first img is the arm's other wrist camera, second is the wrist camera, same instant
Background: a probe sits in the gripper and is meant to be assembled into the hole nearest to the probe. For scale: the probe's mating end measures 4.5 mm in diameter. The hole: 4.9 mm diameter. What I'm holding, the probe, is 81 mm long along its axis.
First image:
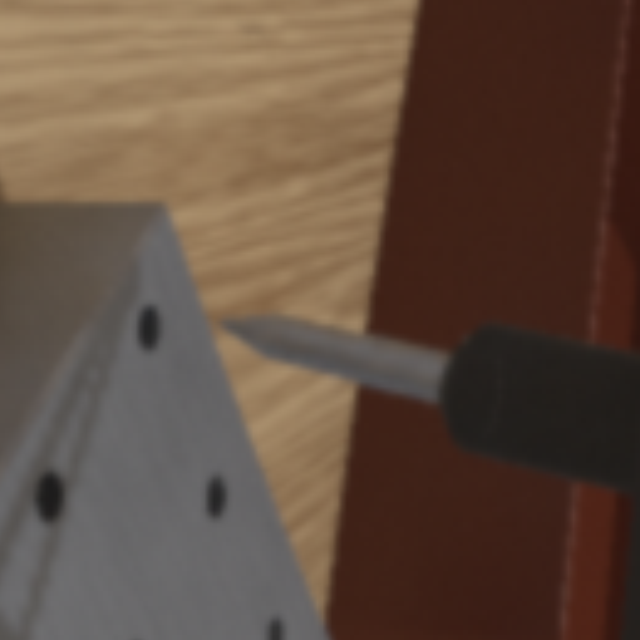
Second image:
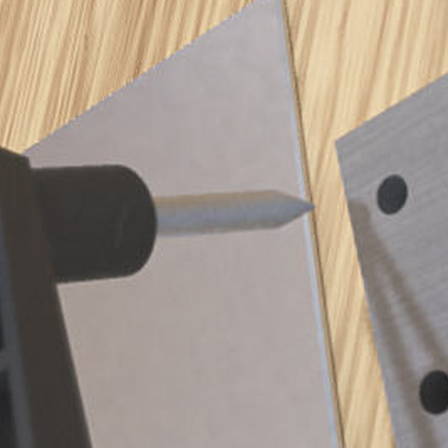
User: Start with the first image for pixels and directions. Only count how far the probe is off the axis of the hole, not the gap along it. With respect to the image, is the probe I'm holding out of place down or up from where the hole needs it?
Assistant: up
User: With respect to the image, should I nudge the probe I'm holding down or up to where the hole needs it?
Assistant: down
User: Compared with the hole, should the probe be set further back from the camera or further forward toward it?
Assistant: Further back
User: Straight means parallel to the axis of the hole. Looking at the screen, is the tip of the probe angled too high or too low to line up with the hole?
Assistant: Too high
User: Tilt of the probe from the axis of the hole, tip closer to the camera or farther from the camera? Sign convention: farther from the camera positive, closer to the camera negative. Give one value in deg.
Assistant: +13
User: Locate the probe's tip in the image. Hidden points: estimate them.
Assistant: (220, 322)
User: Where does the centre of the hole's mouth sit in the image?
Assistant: (149, 328)
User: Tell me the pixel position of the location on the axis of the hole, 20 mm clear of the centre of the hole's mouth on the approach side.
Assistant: (329, 334)
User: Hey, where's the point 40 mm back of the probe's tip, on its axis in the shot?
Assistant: (583, 411)
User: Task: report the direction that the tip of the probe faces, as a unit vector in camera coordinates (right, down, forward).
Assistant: [-0.90, -0.16, 0.41]
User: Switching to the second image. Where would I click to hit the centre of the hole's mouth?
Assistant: (392, 194)
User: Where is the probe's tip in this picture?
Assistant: (313, 206)
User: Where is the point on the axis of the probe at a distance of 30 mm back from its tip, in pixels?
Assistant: (118, 220)
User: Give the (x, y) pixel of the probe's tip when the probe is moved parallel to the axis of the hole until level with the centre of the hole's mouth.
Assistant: (376, 224)
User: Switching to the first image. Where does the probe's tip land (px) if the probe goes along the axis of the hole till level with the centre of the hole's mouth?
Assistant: (129, 319)
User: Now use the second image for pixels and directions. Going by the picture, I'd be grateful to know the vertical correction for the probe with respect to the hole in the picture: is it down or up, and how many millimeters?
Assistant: Up, 3.9 mm
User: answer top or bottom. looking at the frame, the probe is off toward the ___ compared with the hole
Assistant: bottom
